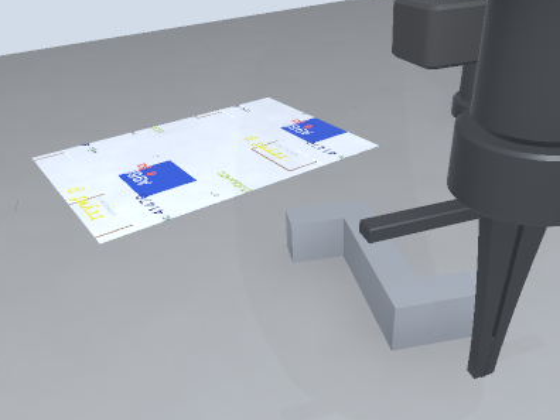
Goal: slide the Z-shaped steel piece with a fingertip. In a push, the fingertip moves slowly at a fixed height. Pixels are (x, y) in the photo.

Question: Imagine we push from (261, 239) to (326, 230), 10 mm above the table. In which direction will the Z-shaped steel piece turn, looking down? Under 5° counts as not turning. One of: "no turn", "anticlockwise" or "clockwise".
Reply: clockwise
